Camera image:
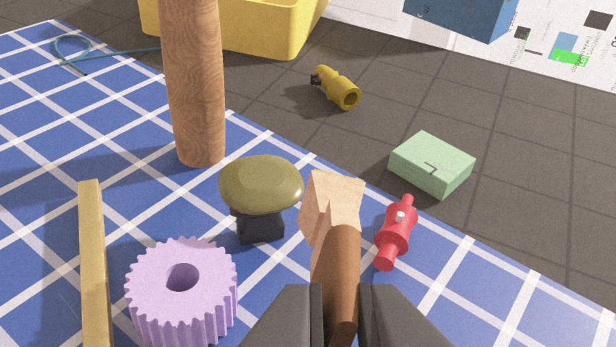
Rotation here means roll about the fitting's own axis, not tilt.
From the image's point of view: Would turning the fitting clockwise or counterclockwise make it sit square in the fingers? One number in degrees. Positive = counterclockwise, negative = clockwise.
14
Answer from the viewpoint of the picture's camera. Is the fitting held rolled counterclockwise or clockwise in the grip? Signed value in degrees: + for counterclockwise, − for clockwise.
-14
